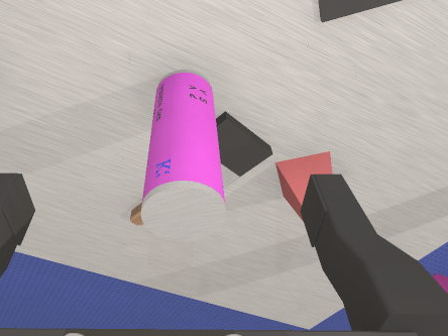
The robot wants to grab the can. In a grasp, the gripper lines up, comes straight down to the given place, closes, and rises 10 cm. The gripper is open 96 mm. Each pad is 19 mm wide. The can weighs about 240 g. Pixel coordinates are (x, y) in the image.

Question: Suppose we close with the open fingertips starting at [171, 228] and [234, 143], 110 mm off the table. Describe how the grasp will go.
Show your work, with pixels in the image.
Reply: Way in: clear.
The fingers overlap it by 24 mm from their tips.
Width at the pads: 52 mm
Once gripped, the pads press on it about 5° from head-on.
Weight: about 240 g
Center of mass: [184, 142], 11 mm horizontally from the middle of where it's gripped
The pads can hold that.
Answer: It's held firmly, and lifts cleanly.
